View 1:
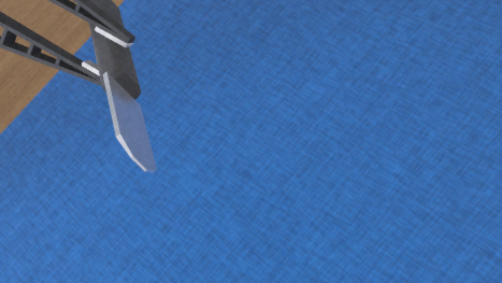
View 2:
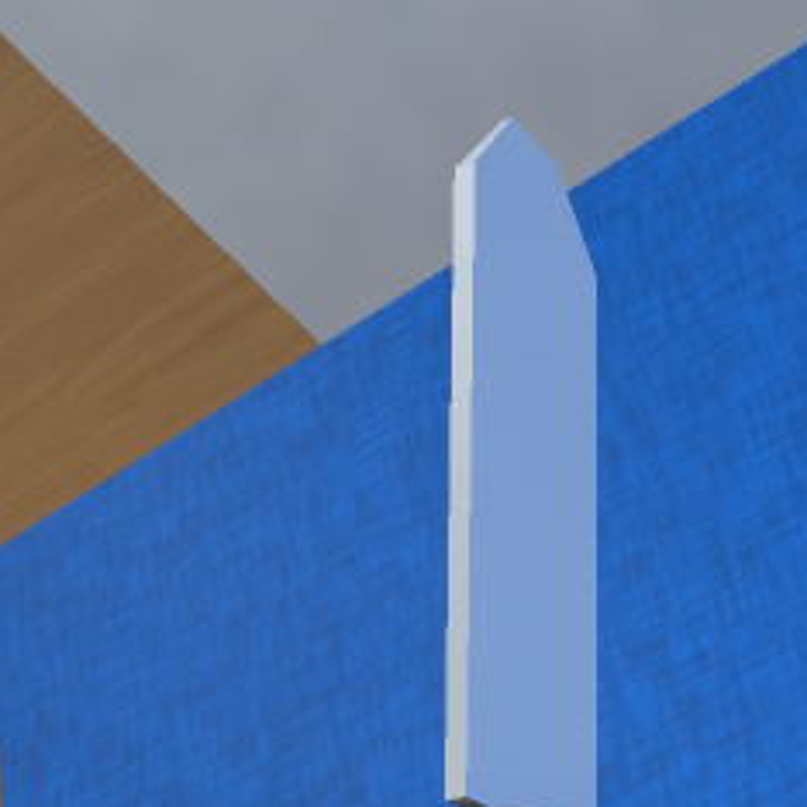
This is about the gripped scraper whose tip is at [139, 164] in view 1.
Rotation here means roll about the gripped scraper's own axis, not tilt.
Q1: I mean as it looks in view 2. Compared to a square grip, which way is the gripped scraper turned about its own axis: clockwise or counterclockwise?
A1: counterclockwise
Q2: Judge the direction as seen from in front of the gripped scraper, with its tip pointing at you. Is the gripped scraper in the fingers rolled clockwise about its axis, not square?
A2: yes
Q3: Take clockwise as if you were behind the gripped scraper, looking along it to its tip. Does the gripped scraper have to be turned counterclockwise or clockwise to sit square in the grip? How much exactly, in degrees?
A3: clockwise, 31°
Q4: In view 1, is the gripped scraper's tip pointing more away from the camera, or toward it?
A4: toward
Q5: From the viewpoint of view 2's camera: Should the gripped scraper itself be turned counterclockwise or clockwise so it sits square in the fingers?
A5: clockwise
